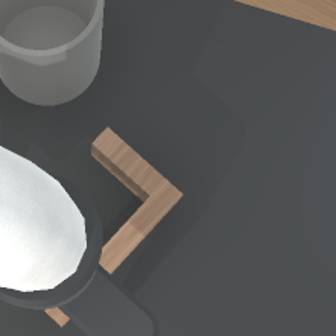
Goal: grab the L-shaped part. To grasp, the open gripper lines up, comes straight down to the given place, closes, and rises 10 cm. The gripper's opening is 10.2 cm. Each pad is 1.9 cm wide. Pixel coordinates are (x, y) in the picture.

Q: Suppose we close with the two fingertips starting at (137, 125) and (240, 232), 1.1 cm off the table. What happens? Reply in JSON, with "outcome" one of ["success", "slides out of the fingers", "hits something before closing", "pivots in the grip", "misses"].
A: {"outcome": "misses"}
